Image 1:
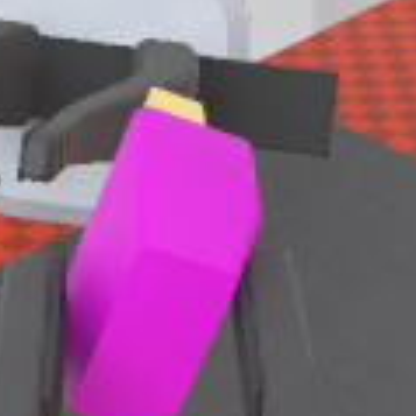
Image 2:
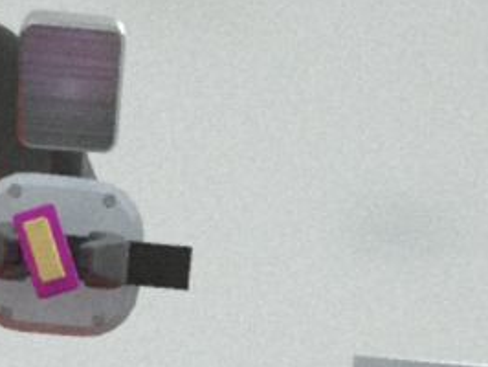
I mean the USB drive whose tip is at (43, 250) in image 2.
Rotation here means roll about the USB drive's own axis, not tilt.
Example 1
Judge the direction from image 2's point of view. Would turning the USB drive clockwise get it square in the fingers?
Yes
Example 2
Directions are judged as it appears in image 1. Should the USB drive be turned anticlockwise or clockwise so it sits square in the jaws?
Anticlockwise
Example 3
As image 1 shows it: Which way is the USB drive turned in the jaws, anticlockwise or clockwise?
Clockwise
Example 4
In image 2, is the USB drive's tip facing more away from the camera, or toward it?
Toward
